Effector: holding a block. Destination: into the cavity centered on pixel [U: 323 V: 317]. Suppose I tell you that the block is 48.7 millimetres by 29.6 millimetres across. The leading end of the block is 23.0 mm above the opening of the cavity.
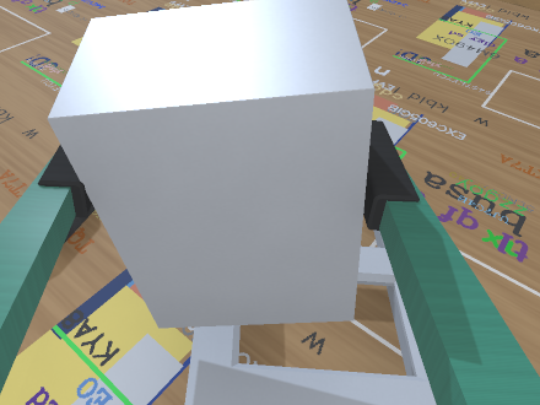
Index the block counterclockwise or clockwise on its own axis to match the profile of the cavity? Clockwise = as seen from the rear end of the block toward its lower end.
Clockwise
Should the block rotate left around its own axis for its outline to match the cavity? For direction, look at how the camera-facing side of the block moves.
Yes
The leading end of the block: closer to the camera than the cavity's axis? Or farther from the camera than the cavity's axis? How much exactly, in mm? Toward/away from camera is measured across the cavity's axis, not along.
Closer, 6.7 mm
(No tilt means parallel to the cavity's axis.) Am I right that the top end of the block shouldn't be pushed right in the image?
No
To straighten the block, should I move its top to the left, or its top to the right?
Top to the right
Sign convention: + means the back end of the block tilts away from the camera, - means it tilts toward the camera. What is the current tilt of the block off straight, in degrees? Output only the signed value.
-8
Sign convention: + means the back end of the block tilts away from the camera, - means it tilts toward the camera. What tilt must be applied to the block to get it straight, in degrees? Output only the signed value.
+8
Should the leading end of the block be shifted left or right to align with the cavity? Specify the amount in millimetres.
Right, 21.6 mm
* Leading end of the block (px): [253, 271]
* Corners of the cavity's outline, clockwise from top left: [242, 269], [395, 280], [418, 373], [238, 360]
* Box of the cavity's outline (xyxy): [238, 269, 418, 373]
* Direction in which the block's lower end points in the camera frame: [0.14, 0.71, 0.69]
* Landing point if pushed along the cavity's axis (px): [248, 319]
